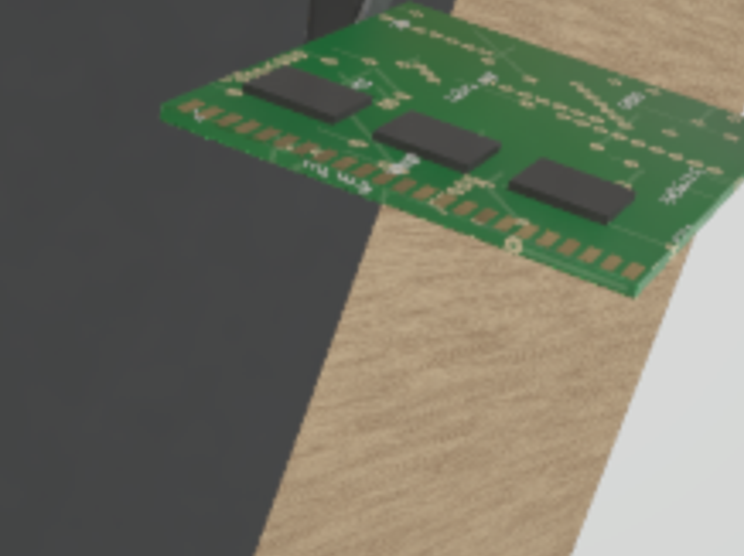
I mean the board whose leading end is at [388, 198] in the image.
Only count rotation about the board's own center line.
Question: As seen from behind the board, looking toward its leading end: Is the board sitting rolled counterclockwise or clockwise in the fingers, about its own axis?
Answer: Counterclockwise
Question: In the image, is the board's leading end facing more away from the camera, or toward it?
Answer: Toward
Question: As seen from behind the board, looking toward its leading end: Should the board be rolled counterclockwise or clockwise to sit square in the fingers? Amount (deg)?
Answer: Clockwise, 4.7 degrees
